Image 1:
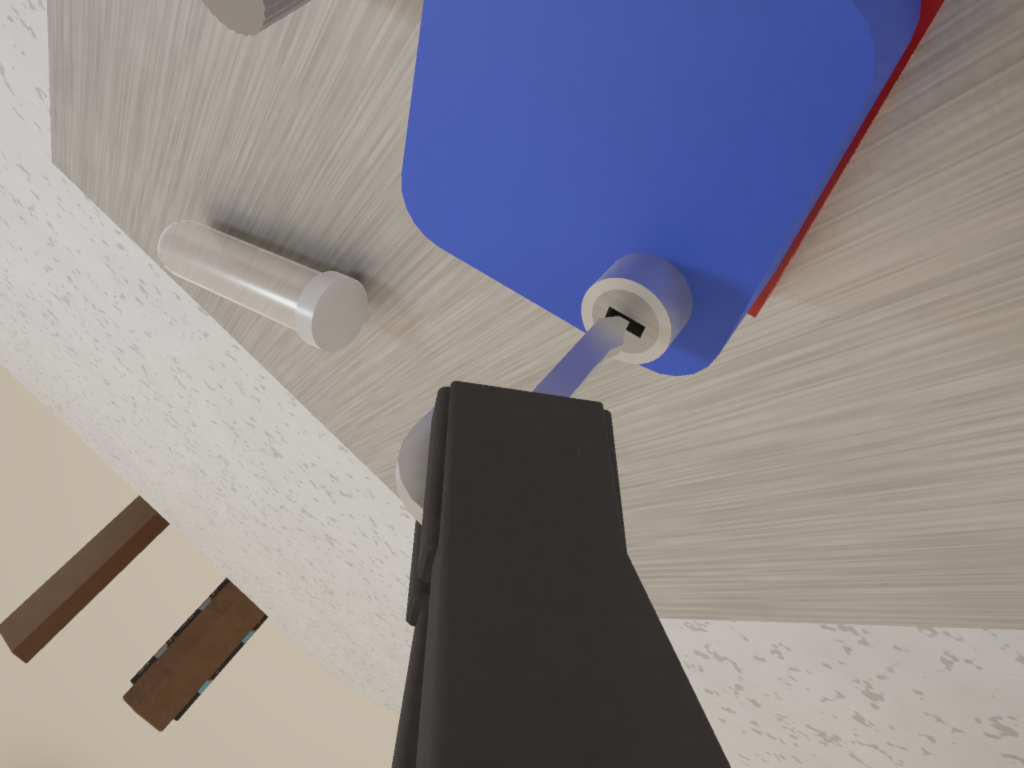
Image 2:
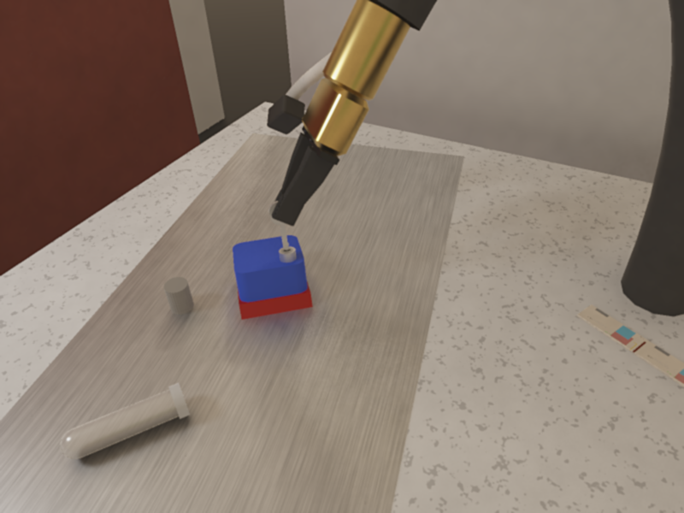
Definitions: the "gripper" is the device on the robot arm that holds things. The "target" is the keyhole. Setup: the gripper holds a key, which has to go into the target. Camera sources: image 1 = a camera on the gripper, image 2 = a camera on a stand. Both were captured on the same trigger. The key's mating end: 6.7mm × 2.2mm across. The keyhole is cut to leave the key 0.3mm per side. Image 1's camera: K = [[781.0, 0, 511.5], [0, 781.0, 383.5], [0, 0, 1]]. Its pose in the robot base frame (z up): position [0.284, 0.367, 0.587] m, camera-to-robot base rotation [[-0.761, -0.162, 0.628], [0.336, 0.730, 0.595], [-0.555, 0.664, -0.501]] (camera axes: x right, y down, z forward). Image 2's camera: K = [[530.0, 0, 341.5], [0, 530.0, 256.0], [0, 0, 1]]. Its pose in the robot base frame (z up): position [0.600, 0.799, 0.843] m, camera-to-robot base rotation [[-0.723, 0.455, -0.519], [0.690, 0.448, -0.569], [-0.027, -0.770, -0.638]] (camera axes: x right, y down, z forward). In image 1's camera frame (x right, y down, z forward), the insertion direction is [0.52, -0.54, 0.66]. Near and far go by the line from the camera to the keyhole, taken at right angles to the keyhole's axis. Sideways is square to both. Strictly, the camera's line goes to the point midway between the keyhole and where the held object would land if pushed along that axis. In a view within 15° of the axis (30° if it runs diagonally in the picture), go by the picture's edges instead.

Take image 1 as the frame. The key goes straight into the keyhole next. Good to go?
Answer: Yes. It's lined up and straight, so slide it straight in.
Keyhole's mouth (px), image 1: [624, 322]
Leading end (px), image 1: [622, 323]
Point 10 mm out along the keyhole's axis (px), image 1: [599, 351]
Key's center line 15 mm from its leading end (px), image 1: [581, 369]
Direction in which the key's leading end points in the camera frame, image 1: [0.52, -0.54, 0.66]
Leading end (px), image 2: [286, 249]
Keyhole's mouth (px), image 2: [287, 250]
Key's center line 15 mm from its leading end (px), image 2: [285, 236]
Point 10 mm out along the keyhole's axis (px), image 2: [285, 241]
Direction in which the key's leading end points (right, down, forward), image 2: [0.07, 0.88, 0.47]
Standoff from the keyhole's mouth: 1 mm
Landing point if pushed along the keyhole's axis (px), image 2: [286, 250]
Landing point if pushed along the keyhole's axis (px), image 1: [624, 320]
